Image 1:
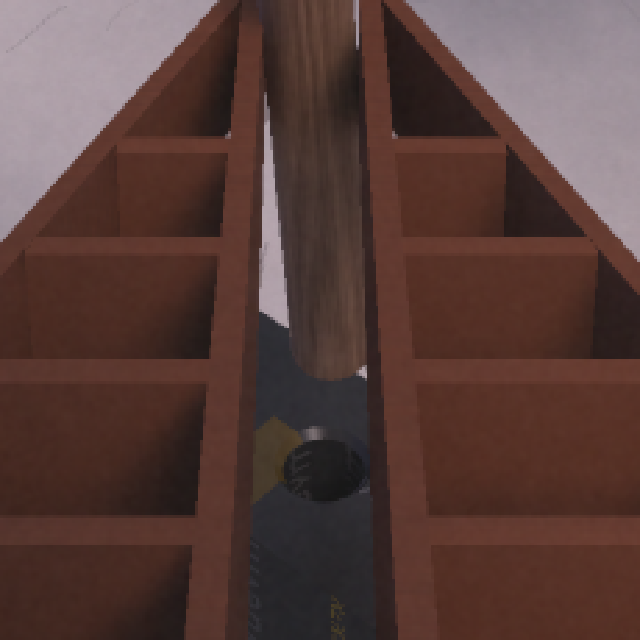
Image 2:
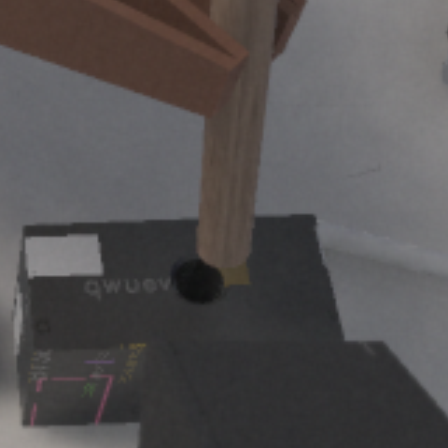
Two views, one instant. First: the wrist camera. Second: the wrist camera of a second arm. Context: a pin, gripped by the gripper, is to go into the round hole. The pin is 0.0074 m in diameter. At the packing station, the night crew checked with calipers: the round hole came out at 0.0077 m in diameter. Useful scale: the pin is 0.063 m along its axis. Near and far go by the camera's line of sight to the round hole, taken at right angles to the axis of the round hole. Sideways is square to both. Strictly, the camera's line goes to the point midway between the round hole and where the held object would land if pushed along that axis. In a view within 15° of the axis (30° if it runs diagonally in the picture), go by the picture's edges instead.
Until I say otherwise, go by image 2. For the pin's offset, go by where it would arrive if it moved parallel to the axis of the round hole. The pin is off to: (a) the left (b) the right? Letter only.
b
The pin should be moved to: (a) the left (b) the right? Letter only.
a
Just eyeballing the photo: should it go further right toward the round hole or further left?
It should go further left.
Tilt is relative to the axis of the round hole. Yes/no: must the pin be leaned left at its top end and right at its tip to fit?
no
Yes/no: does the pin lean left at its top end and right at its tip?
yes
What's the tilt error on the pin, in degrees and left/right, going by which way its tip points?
12° right
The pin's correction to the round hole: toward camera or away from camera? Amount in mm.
Away from camera, 1 mm.
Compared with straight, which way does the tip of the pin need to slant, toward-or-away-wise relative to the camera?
Away from the camera
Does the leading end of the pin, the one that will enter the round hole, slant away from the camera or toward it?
toward
